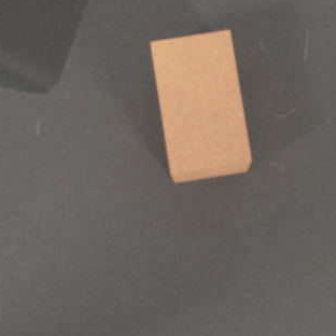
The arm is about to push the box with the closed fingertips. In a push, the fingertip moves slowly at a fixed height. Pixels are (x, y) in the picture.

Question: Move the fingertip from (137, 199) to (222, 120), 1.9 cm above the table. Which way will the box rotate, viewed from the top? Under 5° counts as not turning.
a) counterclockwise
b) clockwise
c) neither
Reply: a
